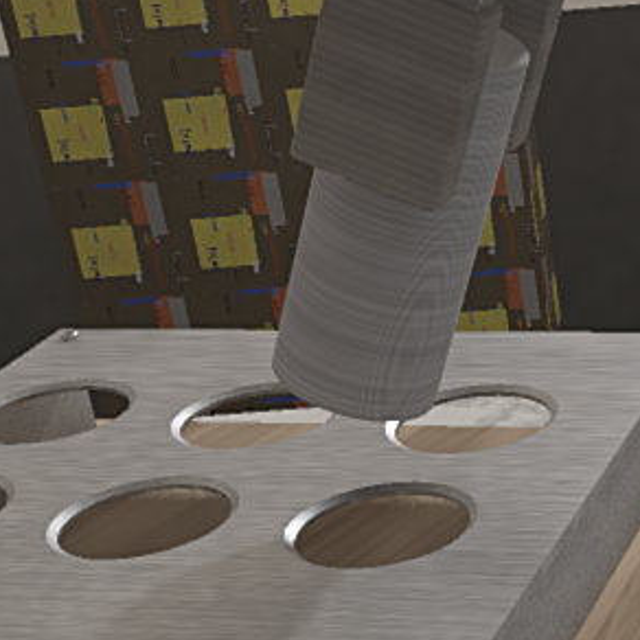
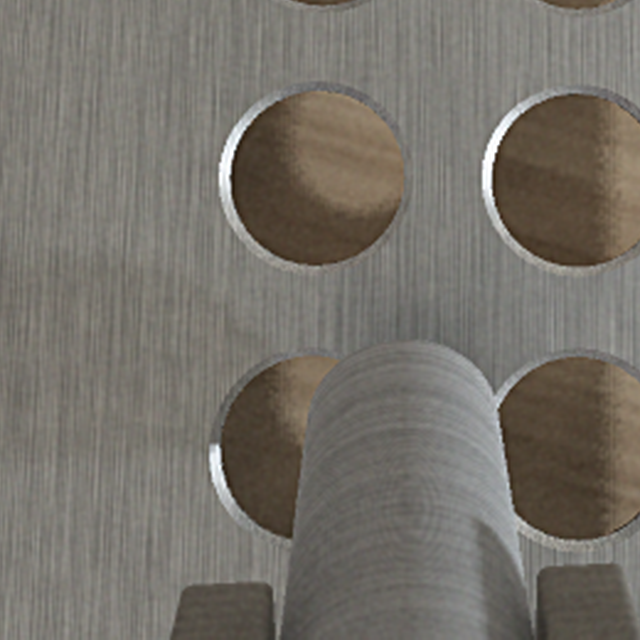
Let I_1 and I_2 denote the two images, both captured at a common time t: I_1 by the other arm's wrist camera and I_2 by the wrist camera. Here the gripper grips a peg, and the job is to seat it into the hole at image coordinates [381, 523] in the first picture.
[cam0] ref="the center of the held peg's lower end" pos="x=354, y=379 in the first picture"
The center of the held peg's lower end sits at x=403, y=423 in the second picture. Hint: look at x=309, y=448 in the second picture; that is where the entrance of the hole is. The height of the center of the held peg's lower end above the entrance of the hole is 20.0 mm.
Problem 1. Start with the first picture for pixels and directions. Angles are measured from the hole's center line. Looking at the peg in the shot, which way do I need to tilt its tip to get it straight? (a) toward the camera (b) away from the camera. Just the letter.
a
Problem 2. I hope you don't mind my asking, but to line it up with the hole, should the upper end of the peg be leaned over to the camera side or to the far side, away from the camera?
Far side
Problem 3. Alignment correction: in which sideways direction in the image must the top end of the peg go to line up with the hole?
Left
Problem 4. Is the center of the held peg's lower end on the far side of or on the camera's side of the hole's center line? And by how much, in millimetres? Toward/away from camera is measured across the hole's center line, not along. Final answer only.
18.4 mm to the far side
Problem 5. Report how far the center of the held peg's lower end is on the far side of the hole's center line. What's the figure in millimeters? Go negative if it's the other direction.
18.4
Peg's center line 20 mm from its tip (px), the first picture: x=379, y=278
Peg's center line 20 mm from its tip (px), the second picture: x=404, y=512
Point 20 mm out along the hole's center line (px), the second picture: x=293, y=479
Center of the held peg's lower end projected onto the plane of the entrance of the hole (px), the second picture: x=407, y=399
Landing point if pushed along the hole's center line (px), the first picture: x=374, y=481
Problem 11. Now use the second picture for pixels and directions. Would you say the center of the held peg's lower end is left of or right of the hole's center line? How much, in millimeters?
16.5 mm right
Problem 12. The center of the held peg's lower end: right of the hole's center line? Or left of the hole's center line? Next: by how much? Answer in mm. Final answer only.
16.5 mm right
